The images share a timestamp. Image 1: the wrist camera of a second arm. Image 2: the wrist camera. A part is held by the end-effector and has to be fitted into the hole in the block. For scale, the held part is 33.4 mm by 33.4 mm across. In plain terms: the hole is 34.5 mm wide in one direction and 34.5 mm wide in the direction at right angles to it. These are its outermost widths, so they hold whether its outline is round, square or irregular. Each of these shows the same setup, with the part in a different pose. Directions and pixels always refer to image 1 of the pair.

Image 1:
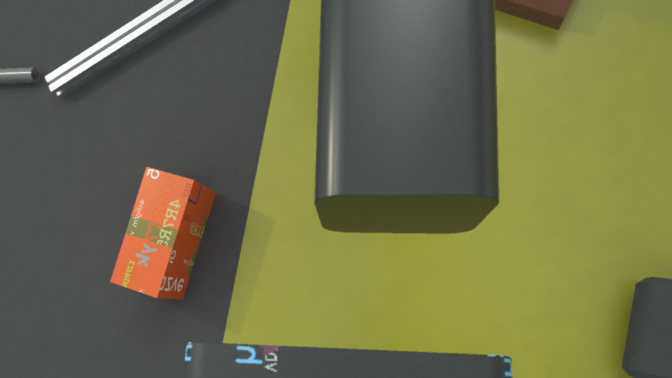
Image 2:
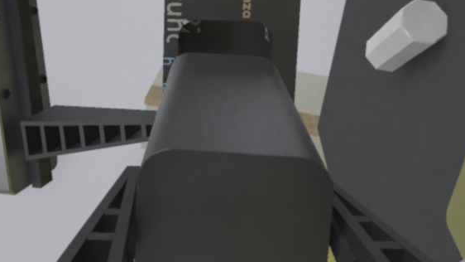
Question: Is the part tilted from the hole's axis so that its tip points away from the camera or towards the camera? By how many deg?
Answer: away, 4 degrees

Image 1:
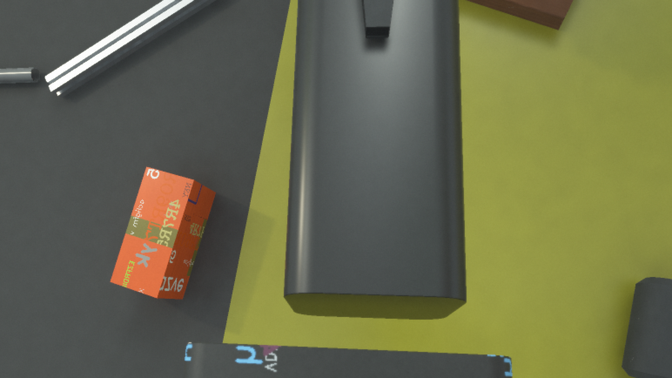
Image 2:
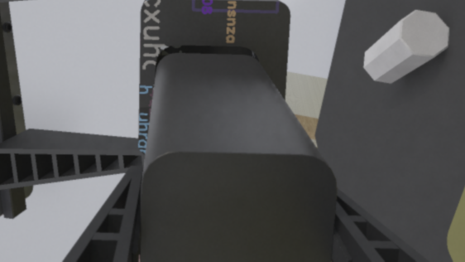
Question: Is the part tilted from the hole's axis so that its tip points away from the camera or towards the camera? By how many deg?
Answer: 0 degrees

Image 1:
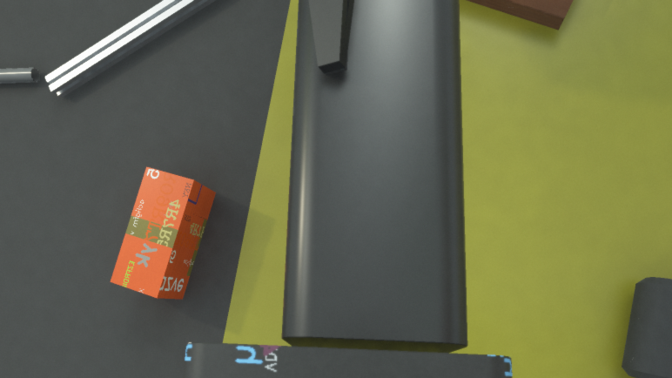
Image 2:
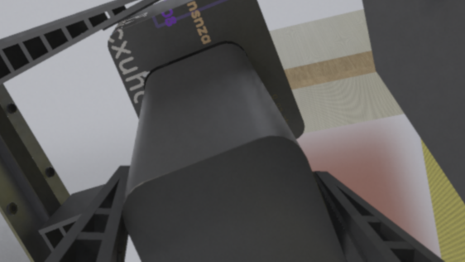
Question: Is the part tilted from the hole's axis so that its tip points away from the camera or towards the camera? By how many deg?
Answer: 0 degrees

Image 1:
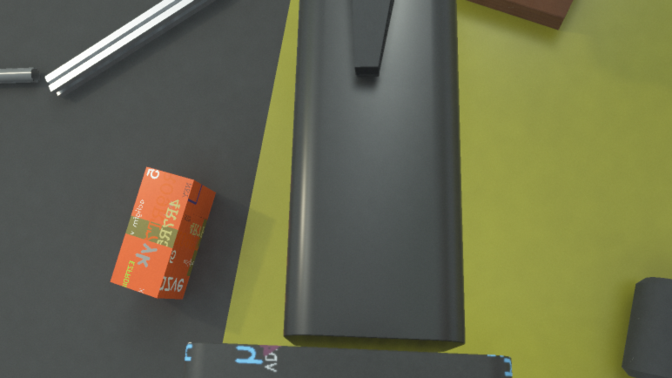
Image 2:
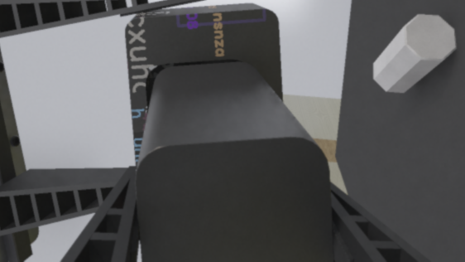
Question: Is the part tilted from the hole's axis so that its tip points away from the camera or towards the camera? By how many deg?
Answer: 0 degrees

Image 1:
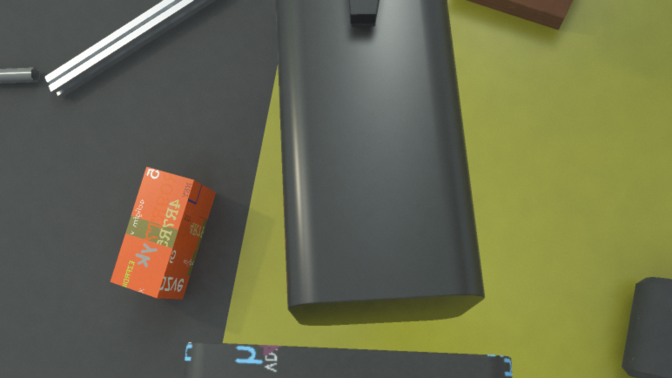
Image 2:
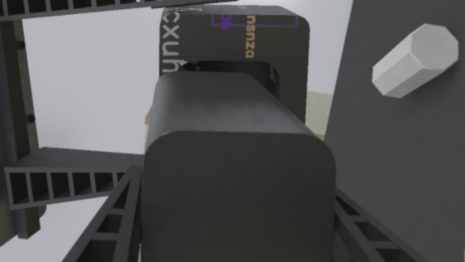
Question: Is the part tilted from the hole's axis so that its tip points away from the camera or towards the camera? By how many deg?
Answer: 0 degrees
